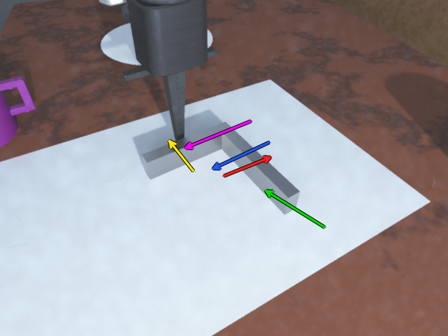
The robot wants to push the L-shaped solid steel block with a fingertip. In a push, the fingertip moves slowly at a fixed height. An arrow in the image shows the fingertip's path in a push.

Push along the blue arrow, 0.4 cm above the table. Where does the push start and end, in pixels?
From (268, 142) to (213, 168)

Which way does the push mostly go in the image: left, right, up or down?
left

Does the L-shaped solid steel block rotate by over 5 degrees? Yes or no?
No
